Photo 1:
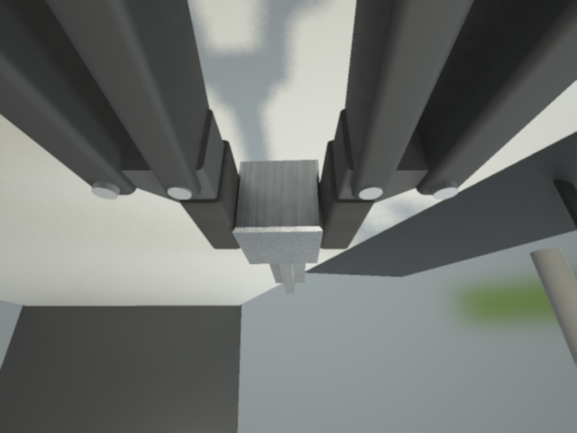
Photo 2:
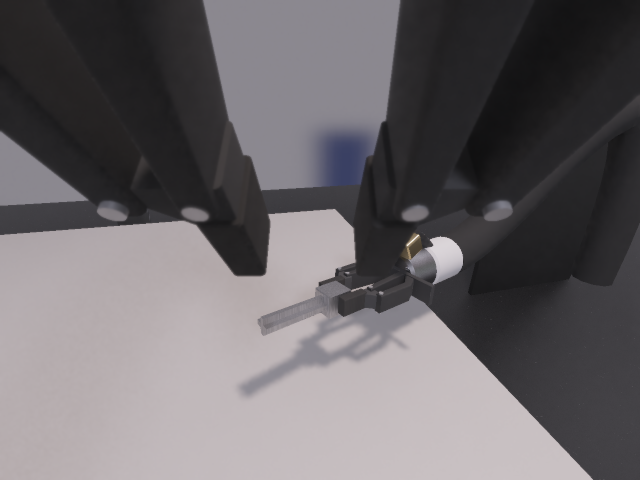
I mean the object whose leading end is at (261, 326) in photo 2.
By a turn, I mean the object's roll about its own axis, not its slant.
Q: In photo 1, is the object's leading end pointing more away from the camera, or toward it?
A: away
